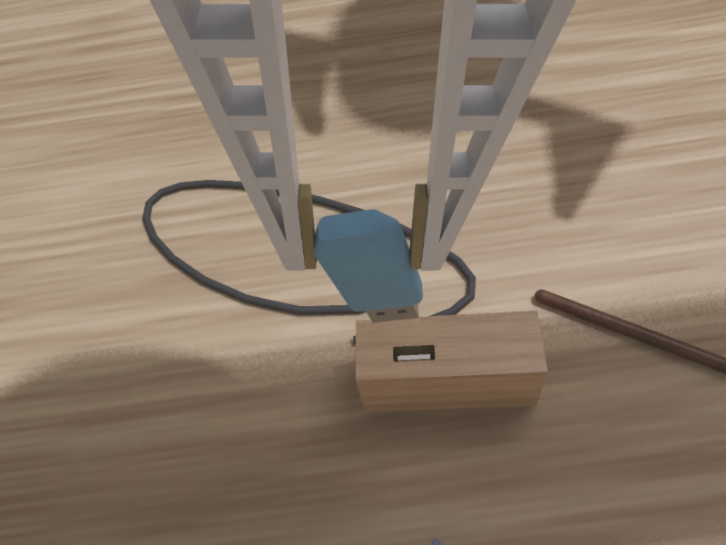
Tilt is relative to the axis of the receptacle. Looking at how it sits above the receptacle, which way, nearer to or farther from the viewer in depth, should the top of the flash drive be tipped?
Away from the viewer
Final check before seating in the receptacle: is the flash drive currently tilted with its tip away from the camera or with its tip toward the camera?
It is tilted with its tip 6° away from the camera.
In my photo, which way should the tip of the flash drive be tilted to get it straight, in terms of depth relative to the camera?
Toward the camera
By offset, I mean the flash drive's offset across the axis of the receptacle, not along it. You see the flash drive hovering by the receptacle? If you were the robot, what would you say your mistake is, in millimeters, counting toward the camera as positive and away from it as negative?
+3.5 mm
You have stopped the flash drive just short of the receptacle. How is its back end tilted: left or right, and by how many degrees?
Left, 8°
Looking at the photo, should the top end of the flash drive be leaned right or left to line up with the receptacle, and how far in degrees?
Right, 8°
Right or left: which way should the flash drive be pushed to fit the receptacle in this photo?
It should be pushed to the right.
